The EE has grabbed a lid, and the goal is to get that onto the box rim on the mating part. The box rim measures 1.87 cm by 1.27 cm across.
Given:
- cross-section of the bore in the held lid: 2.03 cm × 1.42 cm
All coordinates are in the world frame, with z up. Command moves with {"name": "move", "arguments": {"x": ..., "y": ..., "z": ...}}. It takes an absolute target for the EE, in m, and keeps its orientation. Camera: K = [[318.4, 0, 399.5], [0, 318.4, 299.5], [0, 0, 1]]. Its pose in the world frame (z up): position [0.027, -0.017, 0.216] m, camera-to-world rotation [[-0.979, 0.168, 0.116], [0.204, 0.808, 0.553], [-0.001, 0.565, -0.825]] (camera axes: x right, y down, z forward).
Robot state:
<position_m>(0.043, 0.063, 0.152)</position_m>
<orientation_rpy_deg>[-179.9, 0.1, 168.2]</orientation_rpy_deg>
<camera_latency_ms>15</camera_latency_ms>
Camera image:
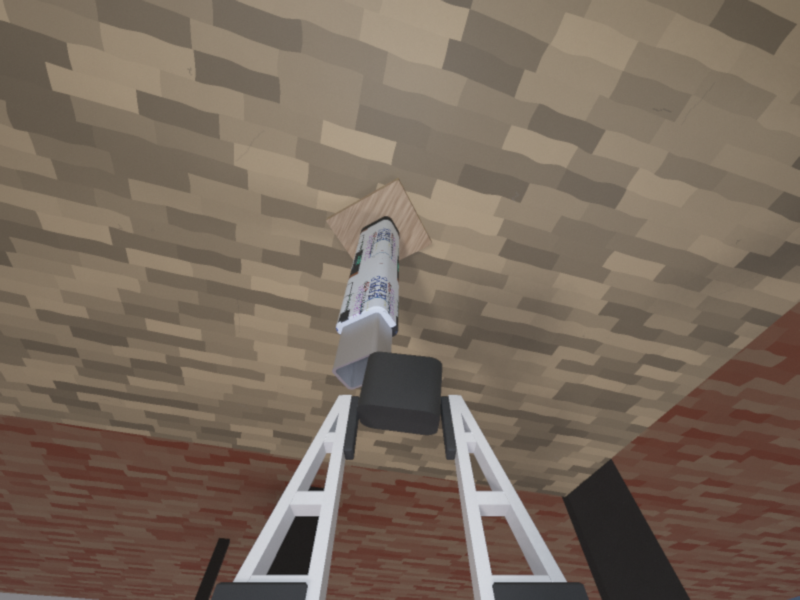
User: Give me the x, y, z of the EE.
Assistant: (0.043, 0.063, 0.152)
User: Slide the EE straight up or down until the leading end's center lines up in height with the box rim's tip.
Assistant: {"name": "move", "arguments": {"x": 0.043, "y": 0.063, "z": 0.147}}
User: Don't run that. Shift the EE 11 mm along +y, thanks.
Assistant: {"name": "move", "arguments": {"x": 0.043, "y": 0.074, "z": 0.152}}
